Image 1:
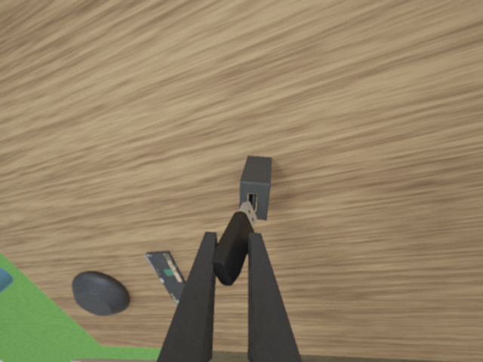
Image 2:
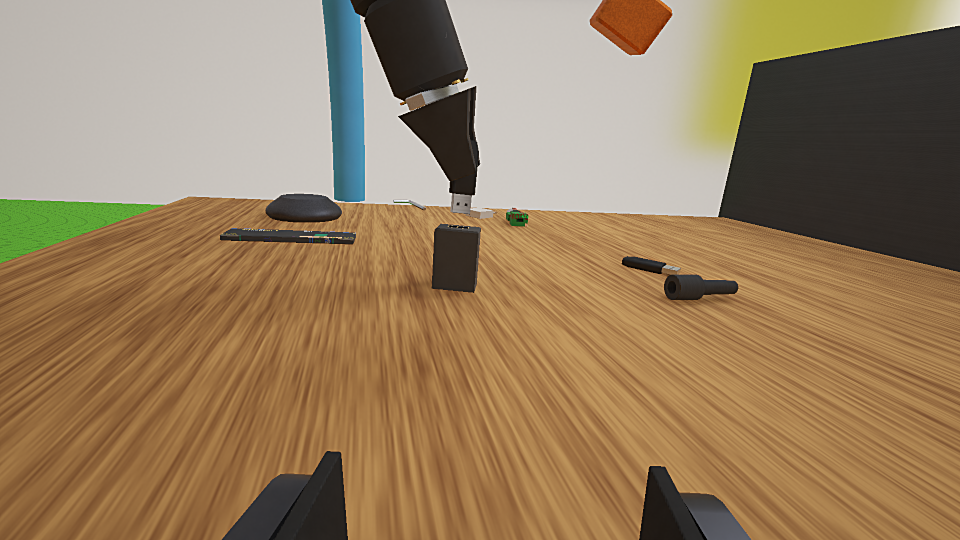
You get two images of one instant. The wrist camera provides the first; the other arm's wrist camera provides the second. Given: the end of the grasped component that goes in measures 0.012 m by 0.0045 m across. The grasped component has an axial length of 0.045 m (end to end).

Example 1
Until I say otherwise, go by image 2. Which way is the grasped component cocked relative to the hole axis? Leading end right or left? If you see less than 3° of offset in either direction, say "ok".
ok
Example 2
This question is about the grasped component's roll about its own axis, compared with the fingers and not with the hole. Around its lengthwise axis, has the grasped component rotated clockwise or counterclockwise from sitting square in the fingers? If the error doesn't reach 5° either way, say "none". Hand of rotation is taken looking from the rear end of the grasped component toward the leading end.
counterclockwise
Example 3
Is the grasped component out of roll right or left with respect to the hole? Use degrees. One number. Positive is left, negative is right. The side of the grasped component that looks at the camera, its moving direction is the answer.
-25
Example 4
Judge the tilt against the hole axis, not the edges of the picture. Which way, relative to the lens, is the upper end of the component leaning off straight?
Away from the lens
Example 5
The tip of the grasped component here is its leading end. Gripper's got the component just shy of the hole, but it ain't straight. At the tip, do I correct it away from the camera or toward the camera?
Away
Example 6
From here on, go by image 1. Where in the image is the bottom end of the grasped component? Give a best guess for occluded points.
[250, 210]
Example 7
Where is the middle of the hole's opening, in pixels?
[251, 202]
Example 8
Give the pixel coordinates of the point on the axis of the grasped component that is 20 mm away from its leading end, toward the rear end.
[239, 233]
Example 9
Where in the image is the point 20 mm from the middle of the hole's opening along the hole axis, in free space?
[248, 224]
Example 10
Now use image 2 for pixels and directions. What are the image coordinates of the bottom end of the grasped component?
[460, 213]
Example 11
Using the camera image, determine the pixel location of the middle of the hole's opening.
[458, 227]
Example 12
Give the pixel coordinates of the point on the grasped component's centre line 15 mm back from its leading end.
[462, 189]
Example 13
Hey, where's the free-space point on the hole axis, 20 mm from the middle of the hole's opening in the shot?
[460, 195]
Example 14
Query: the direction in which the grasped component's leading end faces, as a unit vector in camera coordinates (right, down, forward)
[-0.09, 0.98, 0.15]
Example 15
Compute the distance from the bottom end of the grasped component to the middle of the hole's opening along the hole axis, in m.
0.0088
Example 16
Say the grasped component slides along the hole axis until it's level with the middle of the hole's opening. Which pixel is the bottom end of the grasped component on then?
[459, 227]
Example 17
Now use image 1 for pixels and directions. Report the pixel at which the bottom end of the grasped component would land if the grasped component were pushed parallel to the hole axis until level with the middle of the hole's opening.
[251, 201]
